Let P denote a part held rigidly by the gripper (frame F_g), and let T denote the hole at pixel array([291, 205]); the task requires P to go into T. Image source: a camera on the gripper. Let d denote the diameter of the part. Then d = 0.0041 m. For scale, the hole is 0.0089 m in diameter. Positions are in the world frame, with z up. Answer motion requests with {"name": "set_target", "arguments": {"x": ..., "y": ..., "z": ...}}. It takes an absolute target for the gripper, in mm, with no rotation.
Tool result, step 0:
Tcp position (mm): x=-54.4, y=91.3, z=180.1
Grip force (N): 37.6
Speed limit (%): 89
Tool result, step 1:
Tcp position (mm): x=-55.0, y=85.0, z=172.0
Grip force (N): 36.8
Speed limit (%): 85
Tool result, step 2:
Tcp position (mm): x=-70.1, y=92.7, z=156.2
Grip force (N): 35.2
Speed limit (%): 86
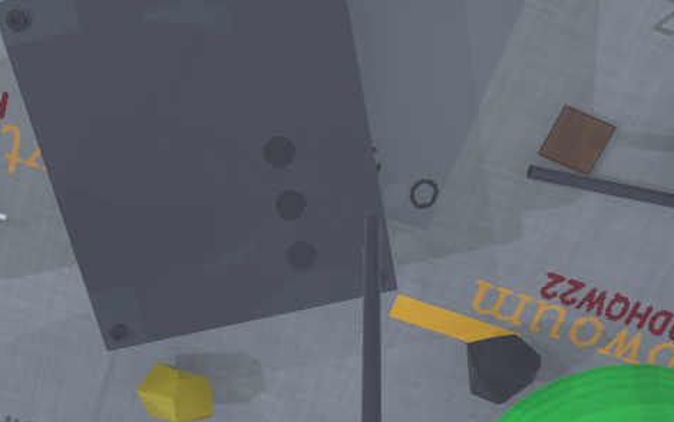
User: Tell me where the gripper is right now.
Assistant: x=-70.1, y=92.7, z=156.2
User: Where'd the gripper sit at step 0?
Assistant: x=-54.4, y=91.3, z=180.1
